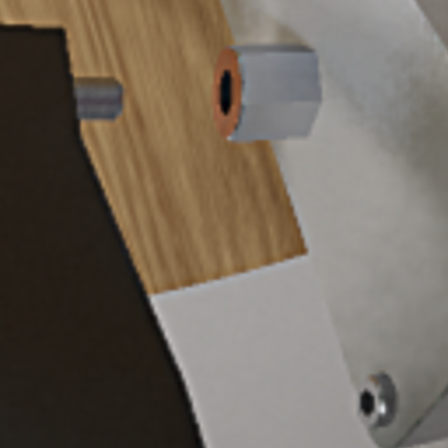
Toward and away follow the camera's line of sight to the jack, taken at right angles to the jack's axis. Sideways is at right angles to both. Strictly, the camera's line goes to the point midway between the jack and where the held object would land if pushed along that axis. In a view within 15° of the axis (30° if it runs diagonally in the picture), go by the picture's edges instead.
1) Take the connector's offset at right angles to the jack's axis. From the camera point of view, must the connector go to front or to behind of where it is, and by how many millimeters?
To front, 2.7 mm

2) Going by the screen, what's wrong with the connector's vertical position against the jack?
It's low

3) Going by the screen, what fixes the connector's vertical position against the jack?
Bring it higher
